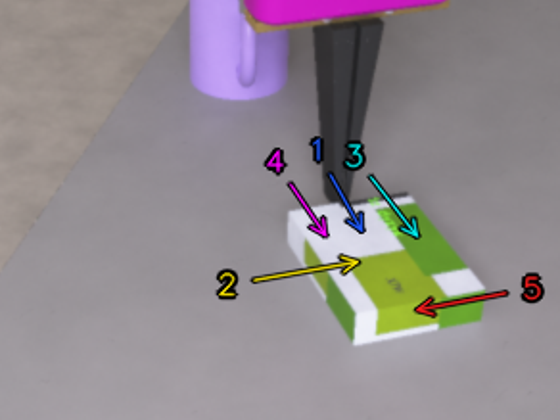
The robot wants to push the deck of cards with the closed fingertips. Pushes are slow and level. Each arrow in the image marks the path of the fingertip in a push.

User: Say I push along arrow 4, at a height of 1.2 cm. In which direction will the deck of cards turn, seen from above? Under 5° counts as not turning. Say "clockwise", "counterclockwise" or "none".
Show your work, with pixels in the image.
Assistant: The push goes from [290, 184] to [325, 235].
In the image, it goes mostly down.
The center of mass is at [381, 264]. Projected to the push's height, it's at [382, 260].
The push's line passes left of the center of mass.
Pushing down, left of the center of mass, turns it counterclockwise.
Answer: counterclockwise
